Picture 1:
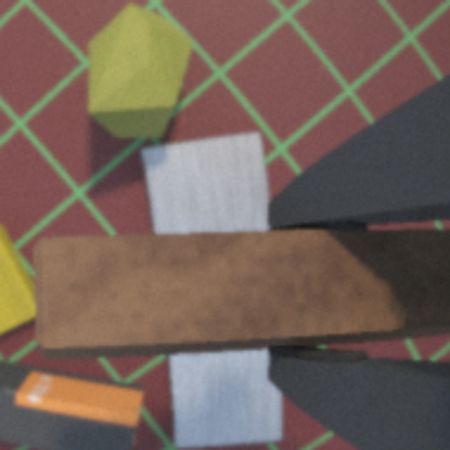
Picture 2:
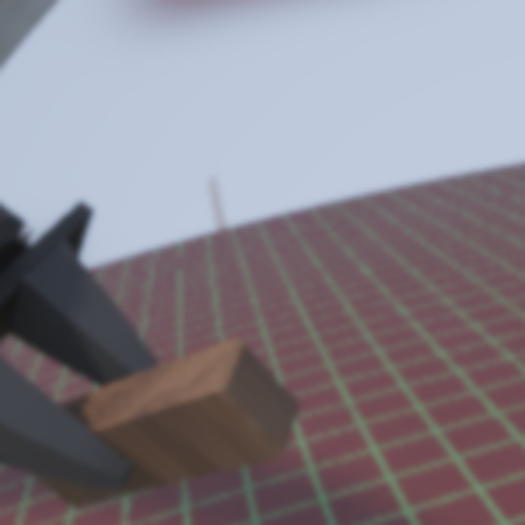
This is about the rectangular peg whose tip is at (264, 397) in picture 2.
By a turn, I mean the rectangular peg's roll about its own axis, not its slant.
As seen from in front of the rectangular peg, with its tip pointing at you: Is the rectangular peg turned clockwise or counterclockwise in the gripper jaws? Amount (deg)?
10° counterclockwise
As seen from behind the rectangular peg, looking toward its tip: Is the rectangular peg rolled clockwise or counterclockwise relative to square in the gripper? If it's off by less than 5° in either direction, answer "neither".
Clockwise
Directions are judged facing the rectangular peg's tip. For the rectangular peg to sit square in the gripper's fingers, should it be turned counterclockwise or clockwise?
Clockwise
